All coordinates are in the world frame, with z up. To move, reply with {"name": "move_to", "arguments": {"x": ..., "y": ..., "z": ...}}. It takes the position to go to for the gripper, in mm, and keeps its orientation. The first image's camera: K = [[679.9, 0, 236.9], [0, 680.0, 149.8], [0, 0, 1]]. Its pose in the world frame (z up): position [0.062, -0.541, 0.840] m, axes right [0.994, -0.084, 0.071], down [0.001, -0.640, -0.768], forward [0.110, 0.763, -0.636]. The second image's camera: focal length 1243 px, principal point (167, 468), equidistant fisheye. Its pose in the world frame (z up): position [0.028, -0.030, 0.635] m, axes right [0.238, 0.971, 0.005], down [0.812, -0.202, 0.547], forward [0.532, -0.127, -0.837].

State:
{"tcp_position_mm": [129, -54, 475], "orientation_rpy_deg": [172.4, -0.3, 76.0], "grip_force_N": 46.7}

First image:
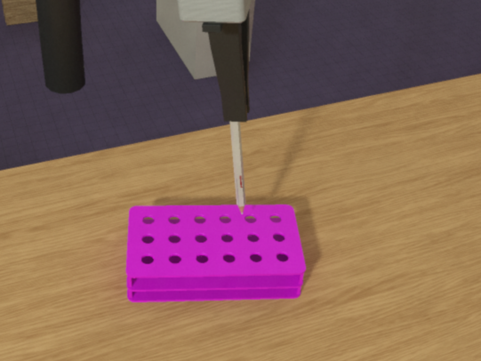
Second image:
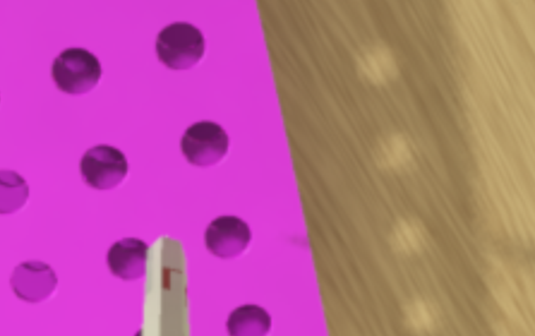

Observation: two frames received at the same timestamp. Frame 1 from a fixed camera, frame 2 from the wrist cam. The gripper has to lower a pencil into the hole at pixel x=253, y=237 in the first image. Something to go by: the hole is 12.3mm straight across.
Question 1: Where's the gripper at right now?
[129, -54, 475]
